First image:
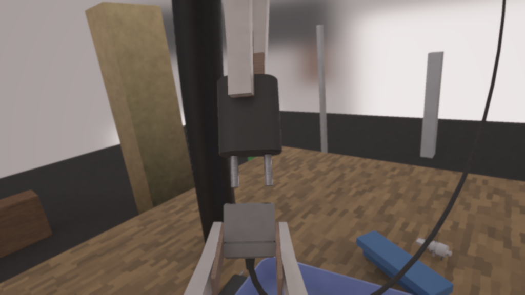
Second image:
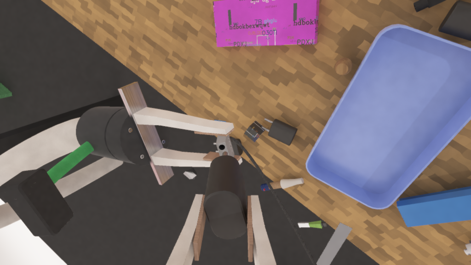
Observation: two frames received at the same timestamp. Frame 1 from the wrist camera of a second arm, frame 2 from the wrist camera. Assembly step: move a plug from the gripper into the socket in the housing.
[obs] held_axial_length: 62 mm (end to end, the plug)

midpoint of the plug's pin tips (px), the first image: (252, 186)
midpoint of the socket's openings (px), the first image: (249, 203)
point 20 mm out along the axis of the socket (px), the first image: (248, 166)
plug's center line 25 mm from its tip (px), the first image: (250, 143)
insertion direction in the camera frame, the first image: [0.02, 0.99, -0.13]
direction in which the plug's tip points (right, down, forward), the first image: [0.05, 0.99, -0.16]
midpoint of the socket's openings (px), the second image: (225, 157)
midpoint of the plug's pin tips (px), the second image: (228, 163)
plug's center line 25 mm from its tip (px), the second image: (227, 181)
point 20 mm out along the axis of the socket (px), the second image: (223, 170)
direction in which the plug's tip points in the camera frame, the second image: [0.00, -0.39, 0.92]
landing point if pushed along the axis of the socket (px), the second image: (228, 158)
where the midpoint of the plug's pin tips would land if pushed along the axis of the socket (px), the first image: (252, 203)

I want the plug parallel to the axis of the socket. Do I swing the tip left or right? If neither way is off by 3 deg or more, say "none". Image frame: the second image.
none

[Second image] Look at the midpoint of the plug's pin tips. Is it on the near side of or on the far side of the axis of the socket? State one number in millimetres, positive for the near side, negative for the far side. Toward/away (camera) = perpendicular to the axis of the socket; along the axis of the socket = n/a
-0.6

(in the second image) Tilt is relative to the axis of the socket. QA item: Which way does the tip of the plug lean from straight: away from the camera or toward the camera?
The tip leans 2° away from the camera.

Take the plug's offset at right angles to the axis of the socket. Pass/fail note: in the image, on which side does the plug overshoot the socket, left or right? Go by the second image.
Right

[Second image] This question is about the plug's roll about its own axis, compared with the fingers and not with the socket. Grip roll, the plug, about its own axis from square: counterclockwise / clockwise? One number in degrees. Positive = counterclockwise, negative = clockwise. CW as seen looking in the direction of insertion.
15

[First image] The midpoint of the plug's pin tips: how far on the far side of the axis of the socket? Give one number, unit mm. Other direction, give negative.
2.9
